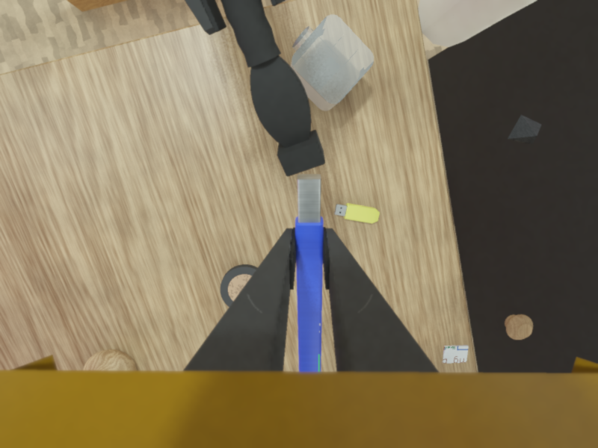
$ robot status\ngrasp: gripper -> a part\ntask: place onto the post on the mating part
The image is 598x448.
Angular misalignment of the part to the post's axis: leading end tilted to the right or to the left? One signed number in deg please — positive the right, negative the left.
20

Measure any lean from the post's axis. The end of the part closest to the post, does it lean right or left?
It leans right.

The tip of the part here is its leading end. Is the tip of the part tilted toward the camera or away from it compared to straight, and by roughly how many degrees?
Away from the camera, 9°

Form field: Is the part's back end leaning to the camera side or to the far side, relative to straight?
The back end leans 9° to the camera side.
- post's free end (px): [309, 176]
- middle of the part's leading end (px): [305, 163]
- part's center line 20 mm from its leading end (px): [283, 108]
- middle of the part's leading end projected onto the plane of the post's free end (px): [305, 176]
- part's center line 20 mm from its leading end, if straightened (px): [305, 102]
